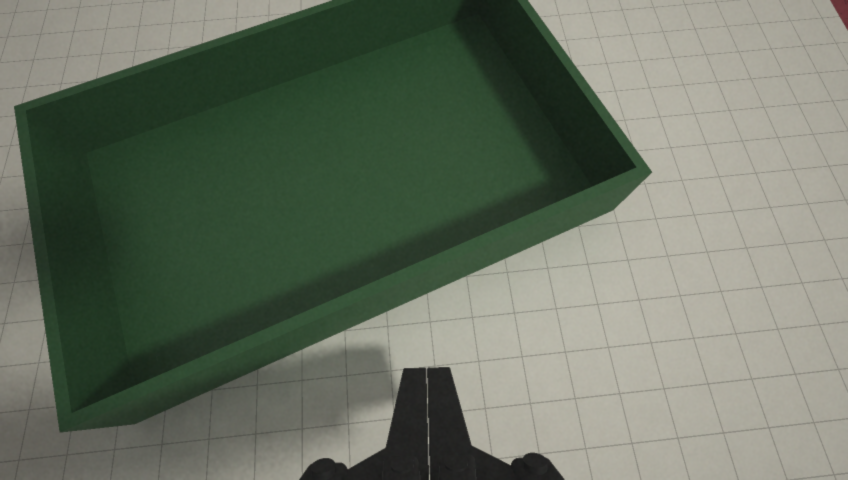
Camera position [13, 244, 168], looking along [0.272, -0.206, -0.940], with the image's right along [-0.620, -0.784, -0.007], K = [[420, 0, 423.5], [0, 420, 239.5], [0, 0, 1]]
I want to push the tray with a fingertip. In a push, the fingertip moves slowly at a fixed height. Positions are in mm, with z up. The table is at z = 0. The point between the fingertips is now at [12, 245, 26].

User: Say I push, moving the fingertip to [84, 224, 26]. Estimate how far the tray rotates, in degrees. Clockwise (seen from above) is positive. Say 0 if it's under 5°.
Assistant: 0

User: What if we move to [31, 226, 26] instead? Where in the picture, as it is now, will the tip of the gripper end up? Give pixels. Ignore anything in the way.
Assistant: [436, 312]

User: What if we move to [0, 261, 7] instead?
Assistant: [413, 456]

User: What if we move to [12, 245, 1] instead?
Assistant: [427, 395]
